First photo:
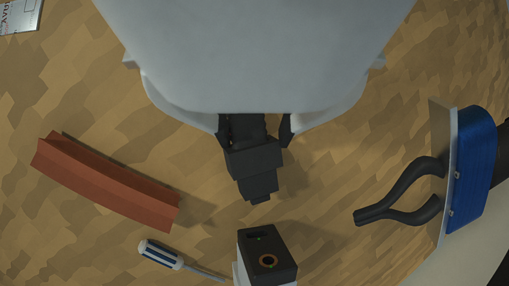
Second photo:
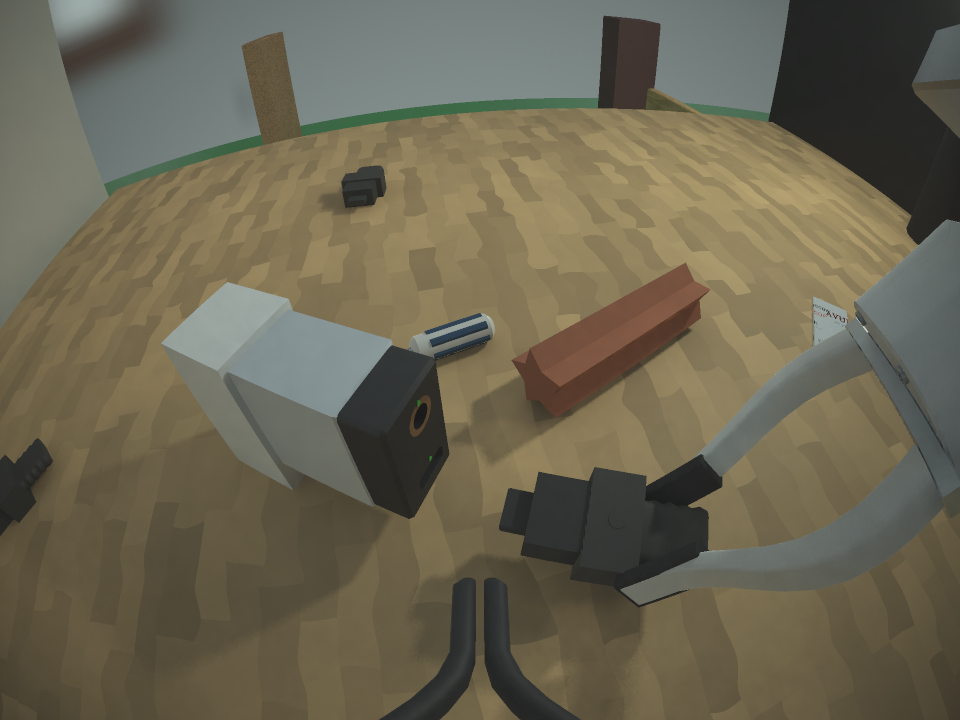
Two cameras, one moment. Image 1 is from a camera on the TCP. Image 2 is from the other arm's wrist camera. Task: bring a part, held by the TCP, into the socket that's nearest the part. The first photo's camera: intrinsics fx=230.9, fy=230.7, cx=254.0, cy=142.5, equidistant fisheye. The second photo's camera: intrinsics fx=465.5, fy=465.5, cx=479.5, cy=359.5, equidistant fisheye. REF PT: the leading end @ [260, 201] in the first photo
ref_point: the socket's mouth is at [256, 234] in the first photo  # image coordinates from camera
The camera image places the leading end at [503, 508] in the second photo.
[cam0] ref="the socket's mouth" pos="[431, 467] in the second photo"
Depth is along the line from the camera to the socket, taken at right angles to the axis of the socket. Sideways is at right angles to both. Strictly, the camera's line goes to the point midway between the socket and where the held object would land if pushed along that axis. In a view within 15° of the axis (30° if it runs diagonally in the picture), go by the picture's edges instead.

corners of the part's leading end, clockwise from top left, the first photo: [250, 202], [268, 197], [270, 199], [252, 205]
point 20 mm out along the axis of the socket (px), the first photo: [257, 215]
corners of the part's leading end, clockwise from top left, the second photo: [508, 487], [507, 492], [498, 530], [499, 525]
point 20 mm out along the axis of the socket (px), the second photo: [479, 485]
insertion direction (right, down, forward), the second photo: [-0.92, -0.26, 0.30]
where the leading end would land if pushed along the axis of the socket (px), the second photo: [428, 481]
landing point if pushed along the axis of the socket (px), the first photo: [259, 230]
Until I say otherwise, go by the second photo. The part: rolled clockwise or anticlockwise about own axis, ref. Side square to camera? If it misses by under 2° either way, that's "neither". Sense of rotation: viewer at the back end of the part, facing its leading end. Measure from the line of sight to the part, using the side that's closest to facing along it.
clockwise
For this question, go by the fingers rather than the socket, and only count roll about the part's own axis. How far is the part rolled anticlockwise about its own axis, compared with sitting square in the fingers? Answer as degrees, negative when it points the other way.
19
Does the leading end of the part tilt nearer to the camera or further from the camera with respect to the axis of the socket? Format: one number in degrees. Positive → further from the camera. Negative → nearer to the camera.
-6
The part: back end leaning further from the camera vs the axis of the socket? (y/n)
yes
